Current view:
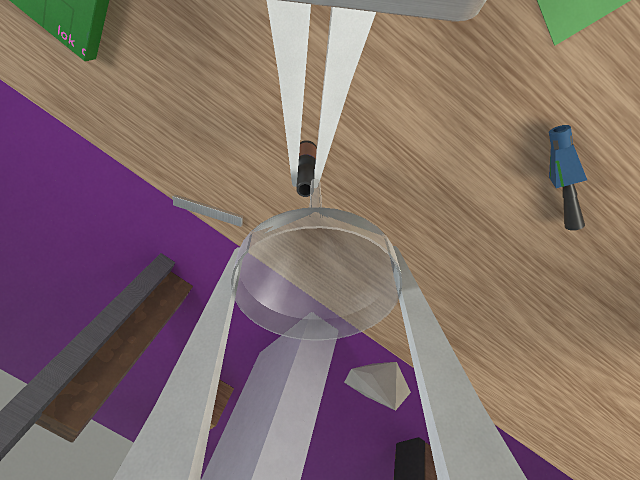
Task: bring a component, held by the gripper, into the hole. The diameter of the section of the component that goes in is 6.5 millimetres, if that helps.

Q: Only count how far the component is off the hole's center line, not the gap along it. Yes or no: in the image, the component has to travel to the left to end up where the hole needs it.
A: Yes
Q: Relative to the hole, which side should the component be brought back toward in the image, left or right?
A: Left
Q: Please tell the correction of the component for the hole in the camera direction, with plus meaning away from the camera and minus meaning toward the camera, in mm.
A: +12 mm
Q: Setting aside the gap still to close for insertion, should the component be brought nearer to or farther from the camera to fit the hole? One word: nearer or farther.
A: farther
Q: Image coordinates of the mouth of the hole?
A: (305, 189)
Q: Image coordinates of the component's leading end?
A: (315, 182)
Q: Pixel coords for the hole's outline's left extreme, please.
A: (298, 189)
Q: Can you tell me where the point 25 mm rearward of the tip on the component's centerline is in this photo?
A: (315, 209)
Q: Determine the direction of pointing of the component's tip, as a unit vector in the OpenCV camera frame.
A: [0.01, -0.64, 0.77]
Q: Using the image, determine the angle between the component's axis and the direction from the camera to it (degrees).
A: 30
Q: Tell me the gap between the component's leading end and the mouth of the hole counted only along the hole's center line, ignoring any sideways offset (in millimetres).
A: 11
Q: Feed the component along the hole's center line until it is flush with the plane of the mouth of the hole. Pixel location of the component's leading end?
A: (315, 172)
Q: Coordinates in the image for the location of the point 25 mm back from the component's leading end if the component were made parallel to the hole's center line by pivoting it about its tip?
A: (315, 209)
